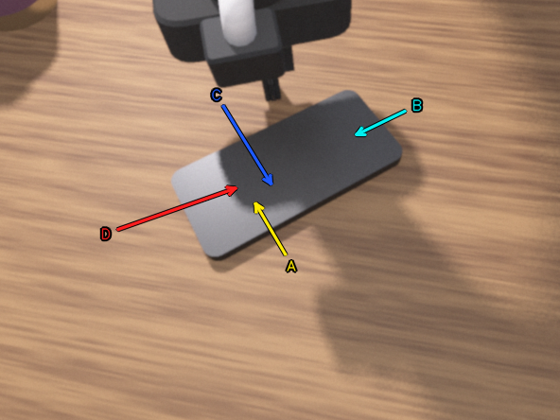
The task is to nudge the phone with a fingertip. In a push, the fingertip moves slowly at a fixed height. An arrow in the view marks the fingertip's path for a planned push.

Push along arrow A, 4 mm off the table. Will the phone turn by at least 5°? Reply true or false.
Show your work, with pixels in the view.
The push goes from [285, 254] to [255, 203].
In the view, it goes mostly up.
The center of mass is at [288, 167].
The push's line passes left of the center of mass.
Pushing up, left of the center of mass, turns it clockwise.
Answer: true
